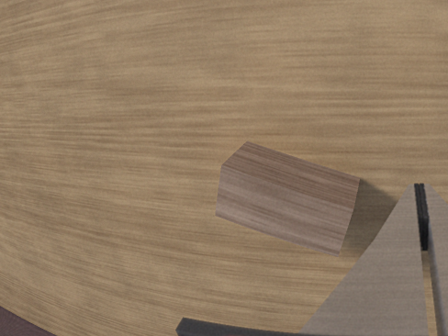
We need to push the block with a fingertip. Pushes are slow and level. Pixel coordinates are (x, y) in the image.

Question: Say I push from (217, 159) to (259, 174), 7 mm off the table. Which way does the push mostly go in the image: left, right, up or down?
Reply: right

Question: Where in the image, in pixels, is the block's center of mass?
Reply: (288, 196)

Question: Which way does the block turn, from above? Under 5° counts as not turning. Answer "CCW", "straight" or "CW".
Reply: straight
